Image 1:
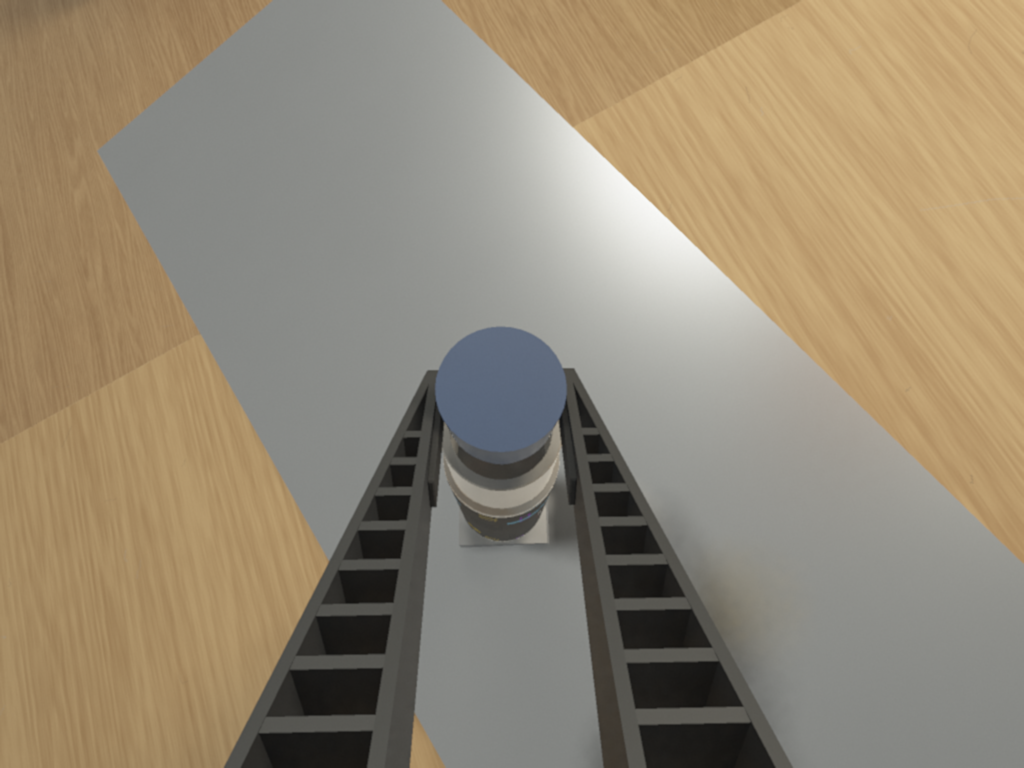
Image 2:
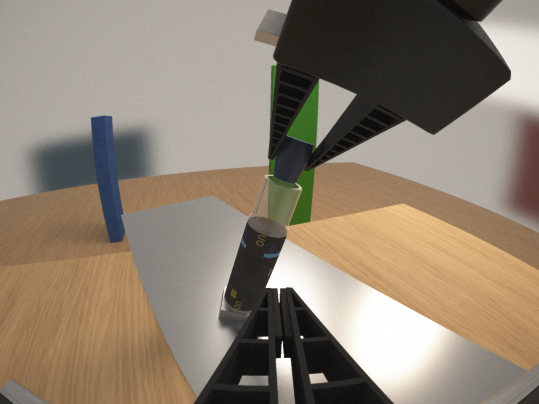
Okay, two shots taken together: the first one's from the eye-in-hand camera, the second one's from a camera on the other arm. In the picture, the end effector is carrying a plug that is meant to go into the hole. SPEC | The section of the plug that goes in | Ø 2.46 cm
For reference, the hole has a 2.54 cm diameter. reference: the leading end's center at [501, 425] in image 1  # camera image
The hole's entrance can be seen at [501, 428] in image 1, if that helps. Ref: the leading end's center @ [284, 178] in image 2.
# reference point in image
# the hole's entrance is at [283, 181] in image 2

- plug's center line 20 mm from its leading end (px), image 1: [501, 402]
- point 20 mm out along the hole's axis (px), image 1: [500, 406]
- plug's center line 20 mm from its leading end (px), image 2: [293, 153]
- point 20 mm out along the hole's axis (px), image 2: [292, 157]
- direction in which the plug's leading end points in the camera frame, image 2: [-0.30, 0.89, 0.33]
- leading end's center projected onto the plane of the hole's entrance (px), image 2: [283, 181]
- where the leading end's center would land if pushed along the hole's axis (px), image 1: [501, 428]
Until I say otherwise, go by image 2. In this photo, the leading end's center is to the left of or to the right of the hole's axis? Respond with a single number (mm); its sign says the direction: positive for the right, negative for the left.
0.1
